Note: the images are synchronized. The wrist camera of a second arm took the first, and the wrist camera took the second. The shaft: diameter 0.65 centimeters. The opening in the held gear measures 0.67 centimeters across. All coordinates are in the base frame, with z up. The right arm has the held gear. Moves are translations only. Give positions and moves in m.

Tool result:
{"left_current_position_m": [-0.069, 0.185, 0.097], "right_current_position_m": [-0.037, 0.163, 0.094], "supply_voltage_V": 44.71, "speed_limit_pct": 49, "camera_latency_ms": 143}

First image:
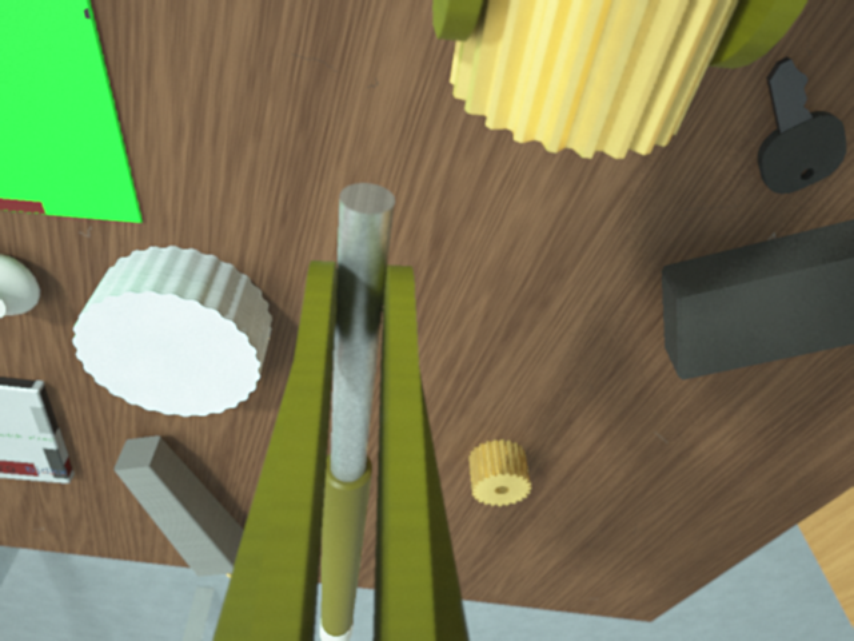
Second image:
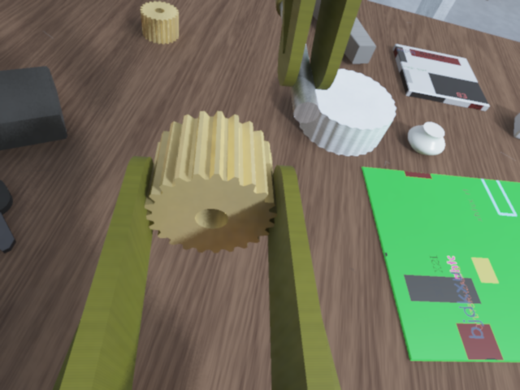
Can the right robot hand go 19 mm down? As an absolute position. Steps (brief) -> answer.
Now at [-0.037, 0.163, 0.094]
Move by [0.000, 0.000, -0.019]
x: -0.037 + 0.000 = -0.037
y: 0.163 + 0.000 = 0.163
z: 0.094 - 0.019 = 0.075
=> [-0.037, 0.163, 0.075]
